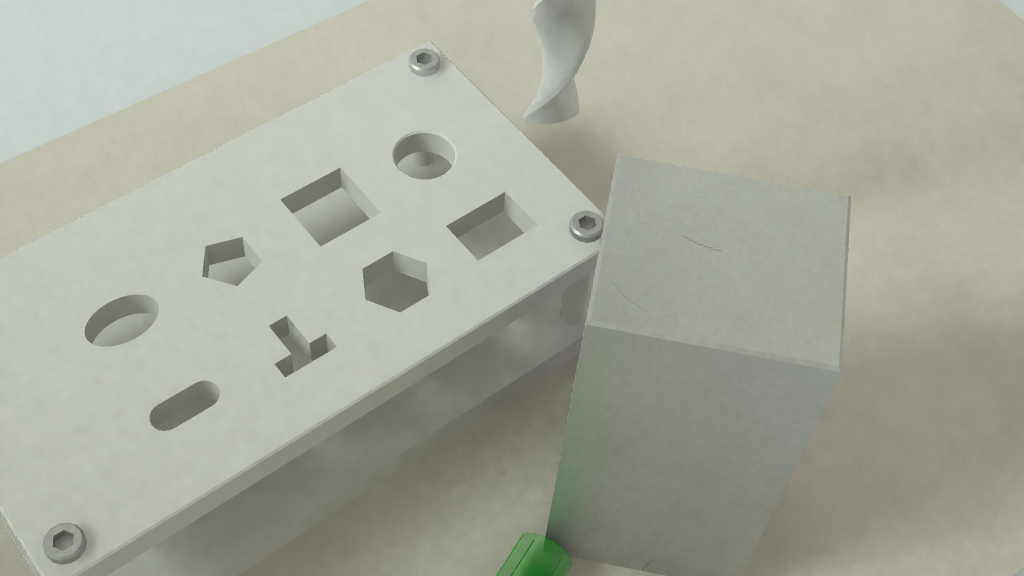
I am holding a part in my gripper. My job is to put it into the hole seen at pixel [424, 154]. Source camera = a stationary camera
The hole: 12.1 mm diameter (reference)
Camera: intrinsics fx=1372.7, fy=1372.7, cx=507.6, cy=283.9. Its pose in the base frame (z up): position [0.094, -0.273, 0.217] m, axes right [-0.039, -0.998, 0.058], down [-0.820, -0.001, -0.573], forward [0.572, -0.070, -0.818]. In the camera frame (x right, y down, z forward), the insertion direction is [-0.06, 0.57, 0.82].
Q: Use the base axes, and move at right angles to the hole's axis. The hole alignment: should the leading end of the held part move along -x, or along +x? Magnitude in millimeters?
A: 1 mm -x
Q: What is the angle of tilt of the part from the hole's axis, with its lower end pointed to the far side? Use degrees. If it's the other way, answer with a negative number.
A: 0.0
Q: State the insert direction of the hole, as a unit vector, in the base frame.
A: [0.00, 0.00, -1.00]
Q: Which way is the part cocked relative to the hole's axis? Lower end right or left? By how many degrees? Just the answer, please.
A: 0.0 degrees
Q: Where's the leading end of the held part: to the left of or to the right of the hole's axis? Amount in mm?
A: 24 mm right
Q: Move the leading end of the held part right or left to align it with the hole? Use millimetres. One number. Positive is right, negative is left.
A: -24
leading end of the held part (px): (551, 113)
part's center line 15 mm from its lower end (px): (558, 58)
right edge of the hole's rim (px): (455, 156)
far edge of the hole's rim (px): (427, 131)
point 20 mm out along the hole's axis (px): (425, 84)
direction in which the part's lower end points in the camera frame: [-0.06, 0.57, 0.82]
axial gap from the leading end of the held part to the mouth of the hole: 11 mm
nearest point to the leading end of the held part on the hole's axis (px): (425, 116)
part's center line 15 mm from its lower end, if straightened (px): (558, 58)
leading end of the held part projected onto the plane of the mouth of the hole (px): (546, 151)
